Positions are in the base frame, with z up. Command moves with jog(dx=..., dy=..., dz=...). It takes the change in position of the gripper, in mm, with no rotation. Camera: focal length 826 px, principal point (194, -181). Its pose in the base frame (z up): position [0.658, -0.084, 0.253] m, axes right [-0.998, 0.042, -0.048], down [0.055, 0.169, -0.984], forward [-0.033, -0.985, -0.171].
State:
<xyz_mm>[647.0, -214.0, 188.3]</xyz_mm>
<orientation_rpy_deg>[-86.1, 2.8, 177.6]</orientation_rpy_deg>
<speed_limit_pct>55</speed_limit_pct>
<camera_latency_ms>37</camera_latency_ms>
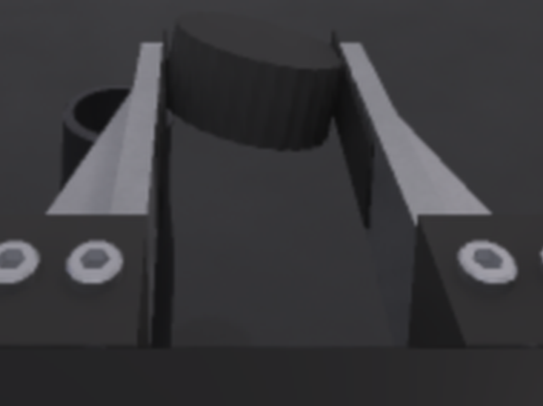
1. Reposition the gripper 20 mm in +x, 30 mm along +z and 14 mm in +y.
jog(dx=20.0, dy=14.0, dz=30.0)
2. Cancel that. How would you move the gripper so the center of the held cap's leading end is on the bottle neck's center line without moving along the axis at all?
jog(dx=20.5, dy=-23.2, dz=2.4)
